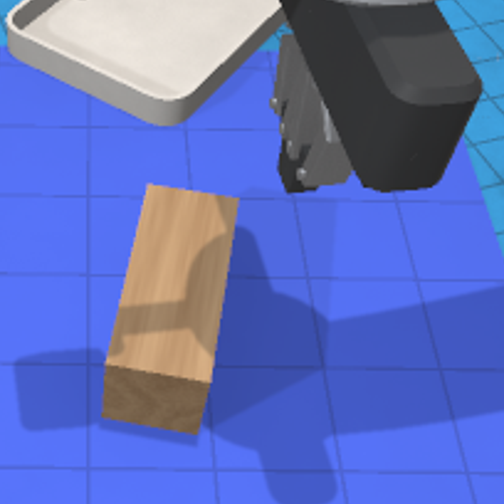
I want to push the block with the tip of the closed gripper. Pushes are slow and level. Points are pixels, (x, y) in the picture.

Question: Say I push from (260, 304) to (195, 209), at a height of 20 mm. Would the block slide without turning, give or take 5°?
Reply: No.
